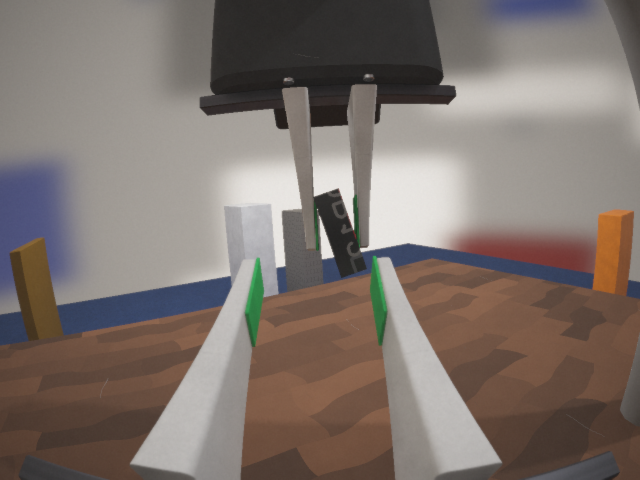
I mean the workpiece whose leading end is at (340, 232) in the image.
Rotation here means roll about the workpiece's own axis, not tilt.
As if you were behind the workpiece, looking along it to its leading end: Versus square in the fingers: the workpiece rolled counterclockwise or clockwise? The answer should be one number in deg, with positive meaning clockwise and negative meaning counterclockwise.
+16
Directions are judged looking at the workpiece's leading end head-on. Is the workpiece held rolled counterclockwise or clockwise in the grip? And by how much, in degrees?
Counterclockwise, 16 deg
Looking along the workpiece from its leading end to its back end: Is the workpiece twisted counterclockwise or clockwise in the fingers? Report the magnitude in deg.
Counterclockwise, 16 deg
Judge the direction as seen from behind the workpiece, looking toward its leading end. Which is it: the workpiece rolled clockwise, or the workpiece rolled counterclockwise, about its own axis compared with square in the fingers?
Clockwise
